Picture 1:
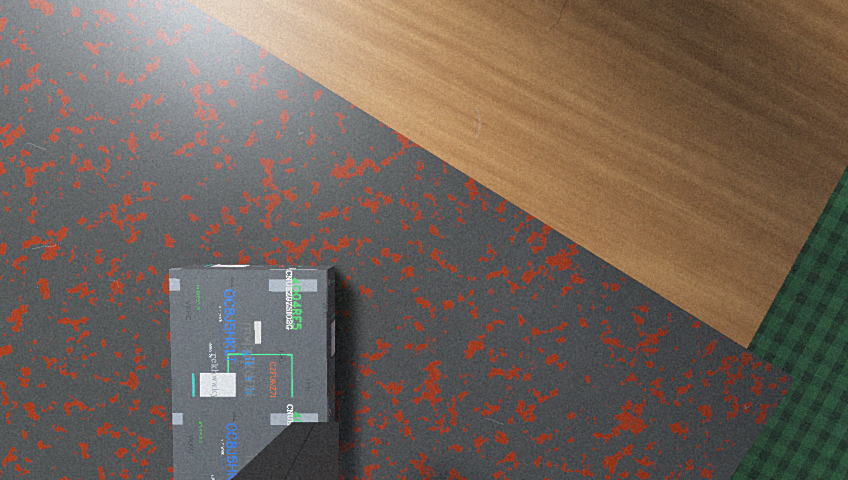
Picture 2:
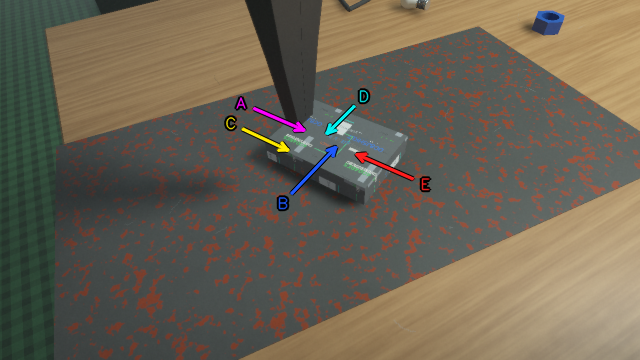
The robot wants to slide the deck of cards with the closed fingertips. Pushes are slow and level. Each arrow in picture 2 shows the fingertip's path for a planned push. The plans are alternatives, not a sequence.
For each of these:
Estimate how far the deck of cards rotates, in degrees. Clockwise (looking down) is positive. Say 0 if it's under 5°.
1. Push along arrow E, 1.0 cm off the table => 0
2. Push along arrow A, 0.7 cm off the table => 0
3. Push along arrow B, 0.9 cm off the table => 0
